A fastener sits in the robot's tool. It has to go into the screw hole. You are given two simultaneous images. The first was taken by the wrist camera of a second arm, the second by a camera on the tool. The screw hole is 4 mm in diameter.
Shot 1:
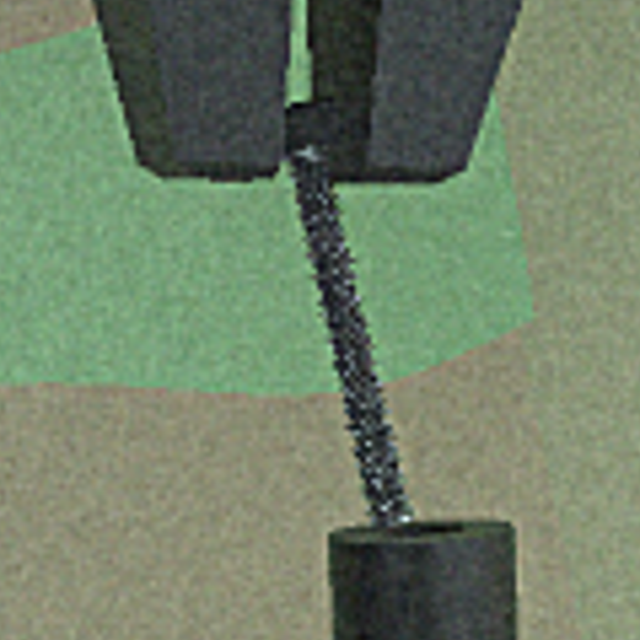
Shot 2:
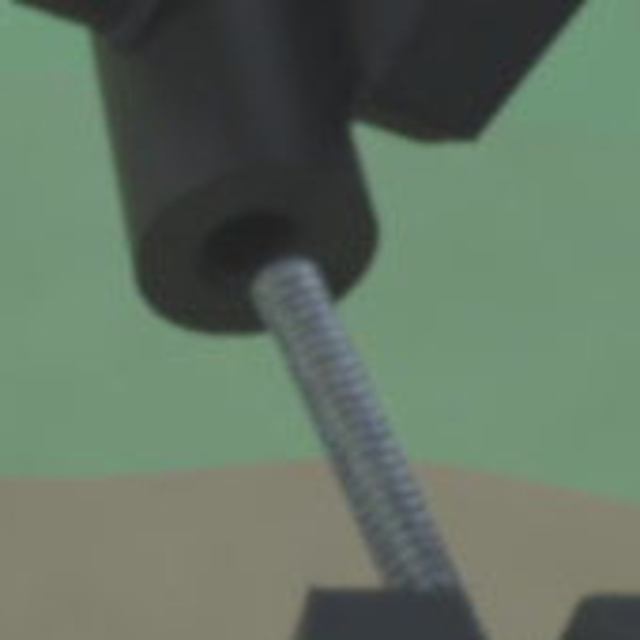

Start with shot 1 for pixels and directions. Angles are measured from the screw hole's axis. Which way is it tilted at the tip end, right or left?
right
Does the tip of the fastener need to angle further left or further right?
Further left
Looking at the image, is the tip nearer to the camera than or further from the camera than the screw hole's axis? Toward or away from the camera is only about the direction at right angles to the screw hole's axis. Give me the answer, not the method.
further
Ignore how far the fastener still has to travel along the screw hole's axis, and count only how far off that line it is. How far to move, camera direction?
0.7 mm toward the camera.
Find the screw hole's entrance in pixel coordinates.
(421, 530)
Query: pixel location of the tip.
(392, 523)
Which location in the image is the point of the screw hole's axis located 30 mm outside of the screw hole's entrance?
(401, 7)
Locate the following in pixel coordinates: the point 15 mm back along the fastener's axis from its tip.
(332, 270)
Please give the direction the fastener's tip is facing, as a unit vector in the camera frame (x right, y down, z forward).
[0.22, 0.97, 0.04]
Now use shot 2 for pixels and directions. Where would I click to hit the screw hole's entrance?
(255, 254)
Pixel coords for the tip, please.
(284, 279)
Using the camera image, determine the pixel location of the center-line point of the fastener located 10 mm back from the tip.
(366, 460)
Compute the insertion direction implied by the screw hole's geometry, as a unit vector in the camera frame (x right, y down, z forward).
[-0.04, -0.79, 0.62]
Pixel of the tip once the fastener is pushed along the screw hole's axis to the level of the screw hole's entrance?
(282, 272)
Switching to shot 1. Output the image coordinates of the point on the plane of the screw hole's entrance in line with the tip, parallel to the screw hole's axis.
(392, 530)
